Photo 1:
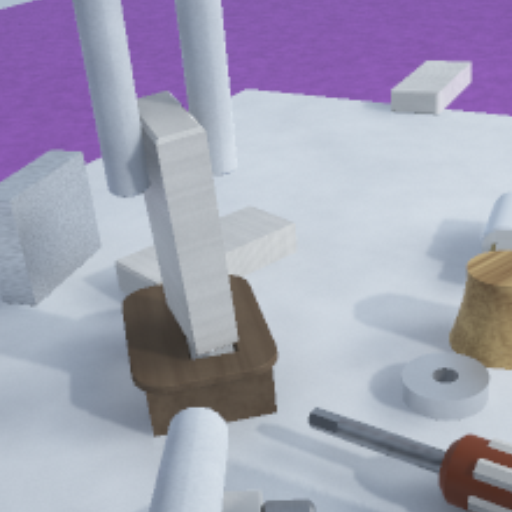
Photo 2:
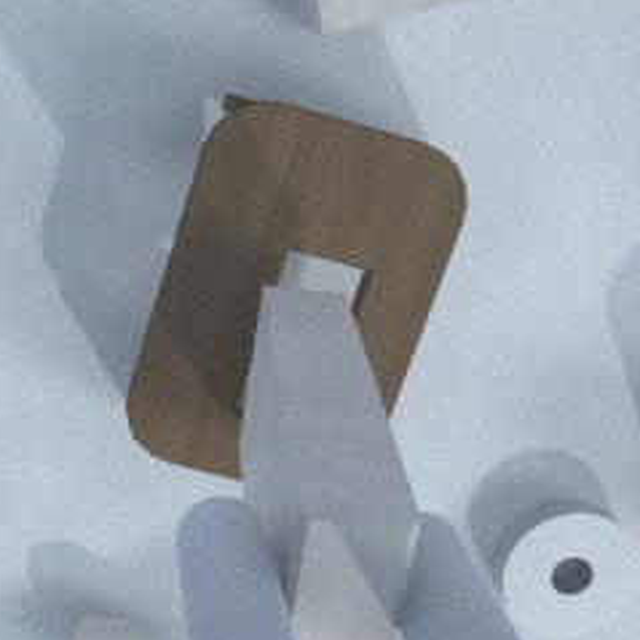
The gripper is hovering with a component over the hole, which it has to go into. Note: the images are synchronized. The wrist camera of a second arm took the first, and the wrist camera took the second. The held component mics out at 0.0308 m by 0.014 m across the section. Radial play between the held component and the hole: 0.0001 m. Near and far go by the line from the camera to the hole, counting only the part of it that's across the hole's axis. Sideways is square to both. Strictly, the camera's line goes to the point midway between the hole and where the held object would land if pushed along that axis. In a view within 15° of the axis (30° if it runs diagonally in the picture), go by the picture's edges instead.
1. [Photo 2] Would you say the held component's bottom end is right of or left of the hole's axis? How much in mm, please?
Left, 3.8 mm
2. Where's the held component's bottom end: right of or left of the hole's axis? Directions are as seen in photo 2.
Left
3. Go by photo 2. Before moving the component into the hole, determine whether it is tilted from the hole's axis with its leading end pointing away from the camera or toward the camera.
Toward
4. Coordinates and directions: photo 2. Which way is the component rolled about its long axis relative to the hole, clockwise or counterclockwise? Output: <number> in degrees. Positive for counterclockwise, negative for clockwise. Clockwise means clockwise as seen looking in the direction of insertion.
+11
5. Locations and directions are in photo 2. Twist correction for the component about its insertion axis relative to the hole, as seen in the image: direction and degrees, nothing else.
clockwise 11°
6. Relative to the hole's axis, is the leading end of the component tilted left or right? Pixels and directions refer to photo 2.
Right
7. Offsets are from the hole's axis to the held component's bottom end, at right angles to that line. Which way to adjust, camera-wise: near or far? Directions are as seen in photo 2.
Near.
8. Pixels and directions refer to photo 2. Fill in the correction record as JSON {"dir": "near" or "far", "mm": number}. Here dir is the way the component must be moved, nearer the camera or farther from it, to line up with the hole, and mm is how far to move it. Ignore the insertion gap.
{"dir": "near", "mm": 1.6}
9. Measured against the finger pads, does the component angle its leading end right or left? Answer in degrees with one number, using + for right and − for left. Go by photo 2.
+3
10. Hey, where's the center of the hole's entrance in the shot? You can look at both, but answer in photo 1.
(206, 330)
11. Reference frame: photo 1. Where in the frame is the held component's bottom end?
(202, 324)
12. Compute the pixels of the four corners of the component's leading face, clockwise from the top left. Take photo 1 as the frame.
(172, 307), (203, 297), (234, 343), (200, 355)
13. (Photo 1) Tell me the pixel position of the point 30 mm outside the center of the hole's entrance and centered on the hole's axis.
(195, 249)
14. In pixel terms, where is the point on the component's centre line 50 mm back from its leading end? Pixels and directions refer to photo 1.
(177, 192)
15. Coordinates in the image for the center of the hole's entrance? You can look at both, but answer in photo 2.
(300, 343)
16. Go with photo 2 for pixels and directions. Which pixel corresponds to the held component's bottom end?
(290, 368)
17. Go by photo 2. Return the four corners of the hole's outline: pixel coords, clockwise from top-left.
(290, 251), (367, 272), (310, 431), (236, 412)
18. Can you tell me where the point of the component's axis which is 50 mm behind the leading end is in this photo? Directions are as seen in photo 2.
(319, 517)
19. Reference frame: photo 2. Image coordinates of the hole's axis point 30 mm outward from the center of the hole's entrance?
(334, 399)
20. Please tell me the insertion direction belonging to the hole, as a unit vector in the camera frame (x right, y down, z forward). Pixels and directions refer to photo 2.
[-0.01, -0.29, 0.96]
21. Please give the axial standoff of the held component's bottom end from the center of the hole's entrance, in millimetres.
4.6 mm
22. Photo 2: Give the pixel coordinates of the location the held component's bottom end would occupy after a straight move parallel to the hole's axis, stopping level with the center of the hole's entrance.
(286, 360)
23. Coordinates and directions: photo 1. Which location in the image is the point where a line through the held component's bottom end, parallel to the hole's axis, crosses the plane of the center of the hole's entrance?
(203, 336)
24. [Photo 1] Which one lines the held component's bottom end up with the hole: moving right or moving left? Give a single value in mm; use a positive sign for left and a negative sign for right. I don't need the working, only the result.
-1.2
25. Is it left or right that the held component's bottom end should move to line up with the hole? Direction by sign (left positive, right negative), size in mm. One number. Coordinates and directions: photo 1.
-1.2
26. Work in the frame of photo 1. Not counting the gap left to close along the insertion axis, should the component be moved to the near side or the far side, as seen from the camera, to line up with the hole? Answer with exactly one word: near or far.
far
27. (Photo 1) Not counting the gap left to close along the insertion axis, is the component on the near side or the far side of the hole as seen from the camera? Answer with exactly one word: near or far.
near
